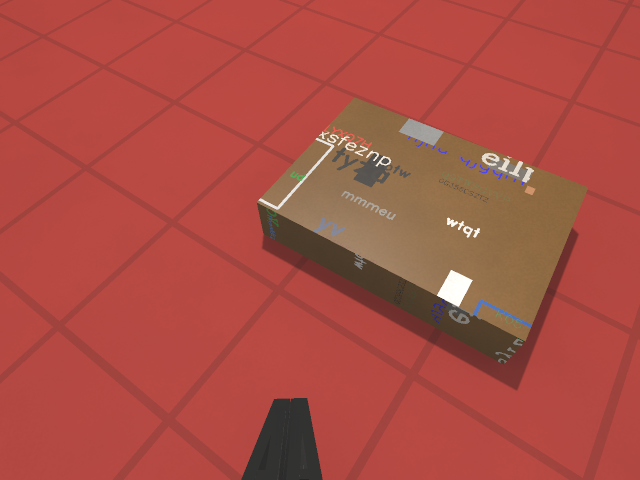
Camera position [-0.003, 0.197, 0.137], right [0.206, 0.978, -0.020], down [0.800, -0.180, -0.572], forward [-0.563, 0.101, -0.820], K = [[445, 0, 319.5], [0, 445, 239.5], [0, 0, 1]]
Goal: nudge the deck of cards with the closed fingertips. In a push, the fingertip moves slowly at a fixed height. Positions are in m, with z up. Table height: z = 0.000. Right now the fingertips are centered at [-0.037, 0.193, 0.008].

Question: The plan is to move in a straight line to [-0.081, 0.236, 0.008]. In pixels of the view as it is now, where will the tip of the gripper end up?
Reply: [392, 253]

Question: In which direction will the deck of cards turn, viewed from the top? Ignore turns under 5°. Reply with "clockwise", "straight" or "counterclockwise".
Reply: straight
